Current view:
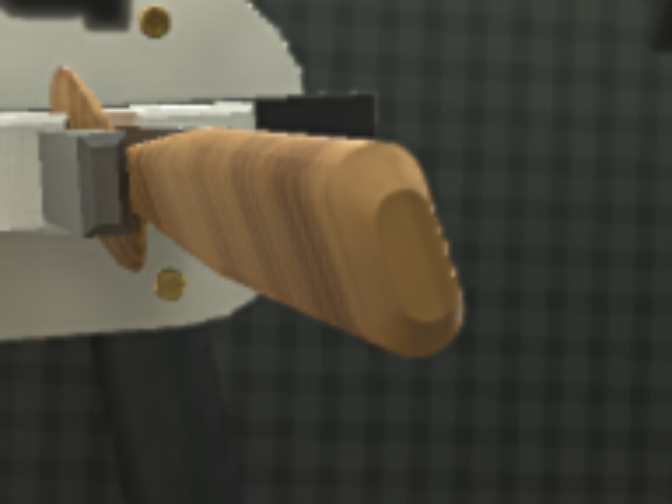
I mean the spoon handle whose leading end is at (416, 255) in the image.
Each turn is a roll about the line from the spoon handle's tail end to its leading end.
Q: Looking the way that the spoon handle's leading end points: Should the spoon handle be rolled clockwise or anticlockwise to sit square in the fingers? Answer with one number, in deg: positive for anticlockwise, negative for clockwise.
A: 16
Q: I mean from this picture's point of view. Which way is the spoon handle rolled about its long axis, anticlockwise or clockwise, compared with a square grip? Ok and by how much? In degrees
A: Anticlockwise, 16°
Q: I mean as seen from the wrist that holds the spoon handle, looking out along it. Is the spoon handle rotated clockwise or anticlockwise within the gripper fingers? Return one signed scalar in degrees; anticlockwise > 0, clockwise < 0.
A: -16
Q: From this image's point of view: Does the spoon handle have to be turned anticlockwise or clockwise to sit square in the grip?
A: Clockwise
